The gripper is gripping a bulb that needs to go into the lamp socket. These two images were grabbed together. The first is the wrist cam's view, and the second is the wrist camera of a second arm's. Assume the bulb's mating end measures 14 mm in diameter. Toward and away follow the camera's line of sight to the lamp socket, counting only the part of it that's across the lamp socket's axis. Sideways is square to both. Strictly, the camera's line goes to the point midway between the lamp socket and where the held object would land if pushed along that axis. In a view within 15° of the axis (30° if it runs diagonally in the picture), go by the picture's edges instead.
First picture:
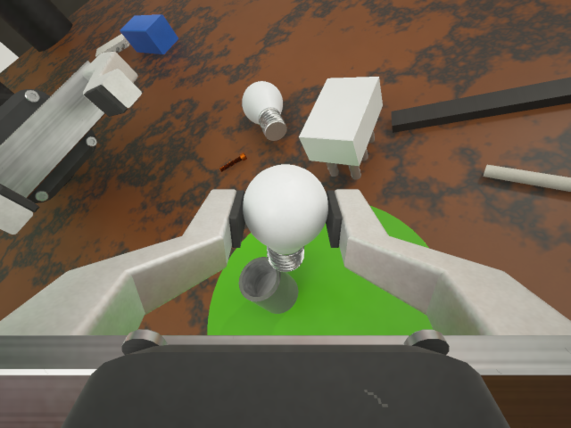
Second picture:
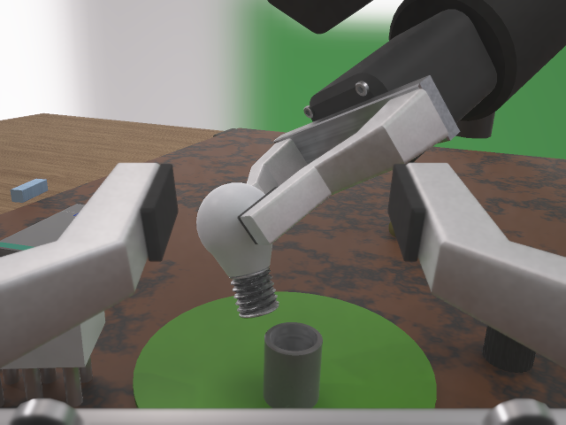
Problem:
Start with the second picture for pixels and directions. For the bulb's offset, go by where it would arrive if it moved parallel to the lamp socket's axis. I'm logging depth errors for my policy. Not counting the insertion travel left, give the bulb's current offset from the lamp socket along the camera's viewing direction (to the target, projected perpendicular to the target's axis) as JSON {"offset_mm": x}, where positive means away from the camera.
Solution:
{"offset_mm": 8.3}
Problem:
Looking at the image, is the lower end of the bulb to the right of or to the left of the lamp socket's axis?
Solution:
left
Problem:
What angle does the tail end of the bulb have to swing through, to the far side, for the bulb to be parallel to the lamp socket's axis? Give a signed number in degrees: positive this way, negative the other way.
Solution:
-15
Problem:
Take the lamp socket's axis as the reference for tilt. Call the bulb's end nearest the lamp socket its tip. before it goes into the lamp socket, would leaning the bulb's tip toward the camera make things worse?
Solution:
yes
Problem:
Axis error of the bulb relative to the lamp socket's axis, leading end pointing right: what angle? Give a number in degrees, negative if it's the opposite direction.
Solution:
16
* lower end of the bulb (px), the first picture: [285, 256]
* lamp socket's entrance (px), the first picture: [258, 278]
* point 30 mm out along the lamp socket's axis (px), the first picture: [218, 247]
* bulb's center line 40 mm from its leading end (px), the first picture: [285, 184]
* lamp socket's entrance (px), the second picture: [293, 337]
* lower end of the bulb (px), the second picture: [259, 311]
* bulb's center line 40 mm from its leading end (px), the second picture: [229, 192]
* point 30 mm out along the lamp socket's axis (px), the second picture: [297, 248]
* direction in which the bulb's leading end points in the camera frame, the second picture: [0.24, 0.97, 0.07]
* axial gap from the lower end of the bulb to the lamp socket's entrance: 3.9 mm
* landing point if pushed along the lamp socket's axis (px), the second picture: [259, 321]
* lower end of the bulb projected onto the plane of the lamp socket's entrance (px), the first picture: [289, 260]
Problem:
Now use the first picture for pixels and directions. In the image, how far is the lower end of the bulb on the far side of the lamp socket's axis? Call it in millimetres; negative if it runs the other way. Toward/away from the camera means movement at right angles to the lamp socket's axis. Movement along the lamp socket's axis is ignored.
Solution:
-5.2
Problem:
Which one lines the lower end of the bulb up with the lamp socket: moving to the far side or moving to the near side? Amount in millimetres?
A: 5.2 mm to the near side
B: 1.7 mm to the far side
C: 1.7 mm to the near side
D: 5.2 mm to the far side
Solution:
D
